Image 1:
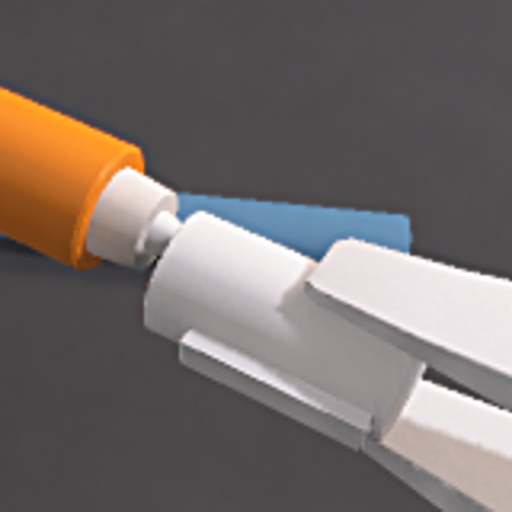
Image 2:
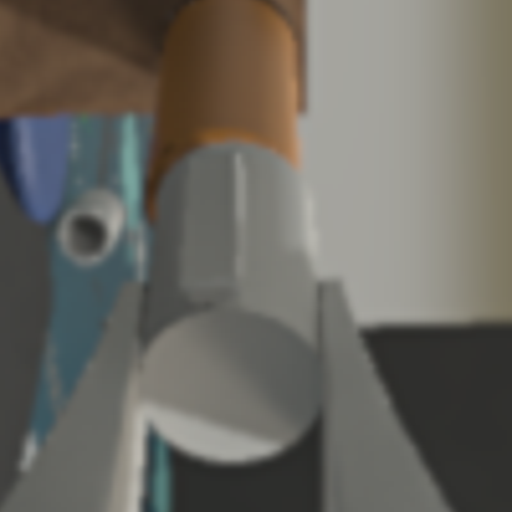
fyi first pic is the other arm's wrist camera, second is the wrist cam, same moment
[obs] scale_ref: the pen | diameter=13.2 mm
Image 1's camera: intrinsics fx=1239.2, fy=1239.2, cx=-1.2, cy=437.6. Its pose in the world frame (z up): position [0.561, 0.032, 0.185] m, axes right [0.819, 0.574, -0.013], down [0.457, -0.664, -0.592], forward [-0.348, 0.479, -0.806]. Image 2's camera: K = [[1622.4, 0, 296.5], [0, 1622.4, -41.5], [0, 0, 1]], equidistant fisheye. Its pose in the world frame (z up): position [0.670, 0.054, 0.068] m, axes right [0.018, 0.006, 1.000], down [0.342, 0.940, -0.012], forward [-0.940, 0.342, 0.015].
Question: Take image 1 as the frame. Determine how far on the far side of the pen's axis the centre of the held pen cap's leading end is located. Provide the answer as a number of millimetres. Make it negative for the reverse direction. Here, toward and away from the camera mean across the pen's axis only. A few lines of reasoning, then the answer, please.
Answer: Image 1: leading end at x=174, y=270, pen at x=186, y=246
Image 2: leading end at x=234, y=209, pen at x=218, y=253
Let g be the gap along the axis, d the offset away from image 1's camera, and s the offset downward in image 1
s ≈ 3.6 mm
In image 1 it looks 0.0 mm out along the axis: 0.96 g + 0.29 d = 0.0
In image 2 it looks 1.5 mm across the axis (right is positive): -0.69 d - 0.72 s = 1.5
Solving: g = 1.8 mm, d = -5.9 mm
Final answer: -5.9
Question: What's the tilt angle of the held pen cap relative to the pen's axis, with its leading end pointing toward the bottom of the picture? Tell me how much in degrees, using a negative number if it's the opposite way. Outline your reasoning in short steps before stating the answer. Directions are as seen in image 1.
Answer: Leading end at x=174, y=270
30 mm back along its center line: x=381, y=366
If it were straight, that would be at x=380, y=367
The difference has a component of 1.3 px toward the top of the picture
At about 8.04 px/mm, that's 1.3 / 8.04 = 0.2 mm
Its rear end leans asin(0.2 / 30) = 0° that way
Final answer: 0
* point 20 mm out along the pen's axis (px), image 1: x=316, y=306
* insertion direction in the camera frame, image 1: [-0.82, -0.46, 0.35]
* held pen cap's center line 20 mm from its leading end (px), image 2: x=232, y=305
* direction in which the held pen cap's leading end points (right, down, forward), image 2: [-0.03, -0.34, 0.94]
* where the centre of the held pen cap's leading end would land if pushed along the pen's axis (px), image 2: x=234, y=201
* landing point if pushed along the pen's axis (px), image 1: x=163, y=265
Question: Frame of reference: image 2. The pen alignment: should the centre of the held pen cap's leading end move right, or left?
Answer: left
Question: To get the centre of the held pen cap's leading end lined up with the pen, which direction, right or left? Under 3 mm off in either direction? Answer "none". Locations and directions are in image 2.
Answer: none
